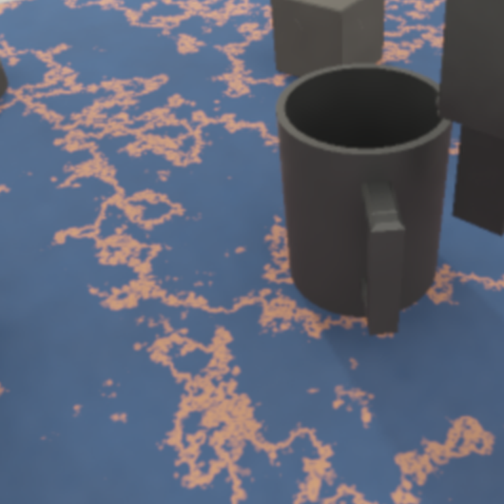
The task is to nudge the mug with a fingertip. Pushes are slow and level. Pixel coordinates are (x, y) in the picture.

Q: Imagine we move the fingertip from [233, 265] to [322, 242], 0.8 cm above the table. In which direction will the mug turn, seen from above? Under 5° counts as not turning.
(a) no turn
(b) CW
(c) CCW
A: b
